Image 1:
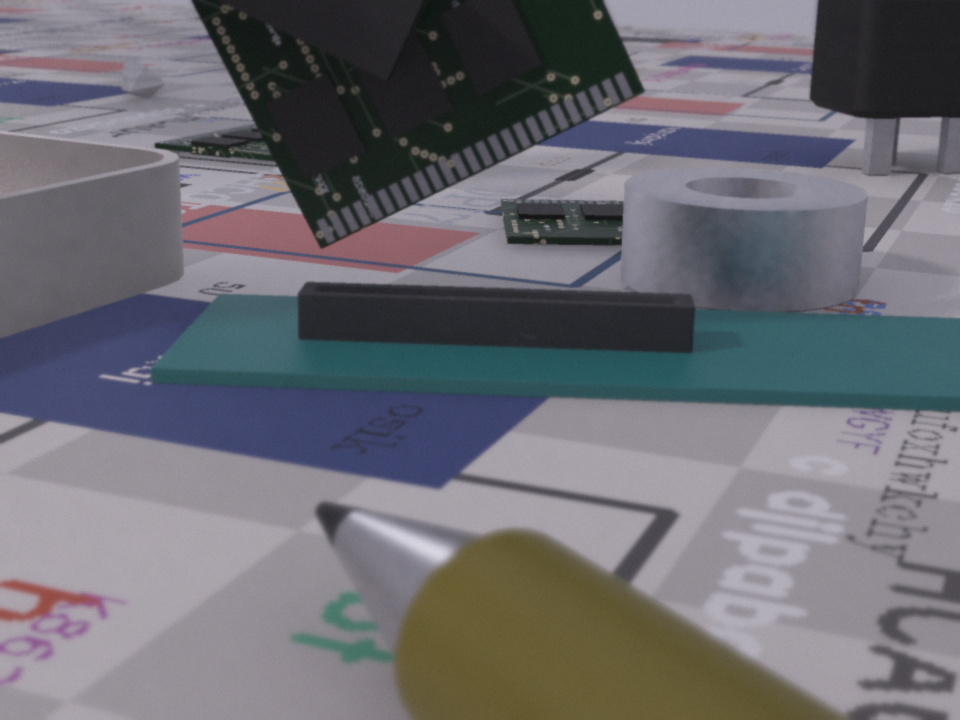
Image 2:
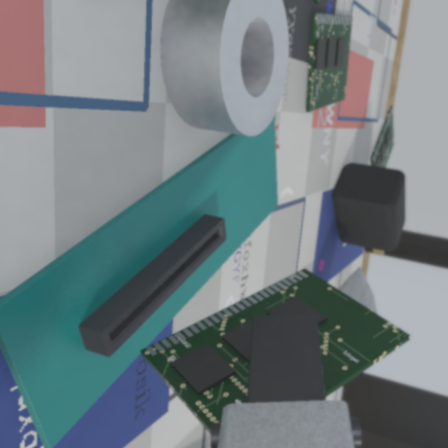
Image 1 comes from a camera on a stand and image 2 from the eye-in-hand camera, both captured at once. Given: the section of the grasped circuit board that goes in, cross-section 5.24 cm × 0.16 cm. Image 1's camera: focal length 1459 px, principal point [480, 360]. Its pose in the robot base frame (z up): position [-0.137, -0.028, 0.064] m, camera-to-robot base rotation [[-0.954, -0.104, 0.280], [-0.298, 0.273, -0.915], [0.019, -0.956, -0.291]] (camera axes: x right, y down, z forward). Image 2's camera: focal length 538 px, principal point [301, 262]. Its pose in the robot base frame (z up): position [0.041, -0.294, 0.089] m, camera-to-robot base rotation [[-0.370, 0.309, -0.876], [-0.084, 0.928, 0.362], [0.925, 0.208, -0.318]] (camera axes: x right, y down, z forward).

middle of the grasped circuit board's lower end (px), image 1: [480, 171]
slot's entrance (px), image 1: [496, 294]
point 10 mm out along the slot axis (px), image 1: [497, 229]
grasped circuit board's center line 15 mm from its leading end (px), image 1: [433, 77]
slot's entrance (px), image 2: [174, 278]
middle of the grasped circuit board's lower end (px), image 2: [230, 307]
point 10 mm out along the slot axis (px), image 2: [205, 286]
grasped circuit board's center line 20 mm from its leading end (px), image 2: [276, 344]
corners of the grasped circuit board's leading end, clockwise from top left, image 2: [142, 348], [302, 268], [302, 273], [143, 353]
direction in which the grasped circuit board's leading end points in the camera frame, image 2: [-0.65, -0.40, 0.65]
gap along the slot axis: 18.9 mm
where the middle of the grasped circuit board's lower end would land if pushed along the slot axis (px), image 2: [170, 291]
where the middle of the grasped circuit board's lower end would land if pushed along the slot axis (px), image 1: [477, 298]

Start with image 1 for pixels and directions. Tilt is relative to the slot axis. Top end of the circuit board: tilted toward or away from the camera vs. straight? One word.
away

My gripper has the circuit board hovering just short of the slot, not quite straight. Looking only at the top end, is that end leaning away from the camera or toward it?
Away from the camera.

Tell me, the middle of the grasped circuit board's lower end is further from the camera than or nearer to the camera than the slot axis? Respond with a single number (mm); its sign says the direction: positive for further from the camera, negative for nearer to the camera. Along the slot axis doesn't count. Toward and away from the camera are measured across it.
-2.6

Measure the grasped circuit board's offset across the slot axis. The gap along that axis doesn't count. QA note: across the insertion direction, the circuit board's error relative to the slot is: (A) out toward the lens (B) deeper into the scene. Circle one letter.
A

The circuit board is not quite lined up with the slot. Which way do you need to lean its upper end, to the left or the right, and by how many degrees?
To the right, 27°

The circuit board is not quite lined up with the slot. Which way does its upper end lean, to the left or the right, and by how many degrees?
To the left, 27°

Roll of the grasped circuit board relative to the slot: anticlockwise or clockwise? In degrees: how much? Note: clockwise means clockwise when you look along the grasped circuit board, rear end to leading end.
0 degrees

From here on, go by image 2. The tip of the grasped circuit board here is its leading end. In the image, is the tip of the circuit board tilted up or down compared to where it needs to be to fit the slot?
up

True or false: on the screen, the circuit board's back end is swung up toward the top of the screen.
False
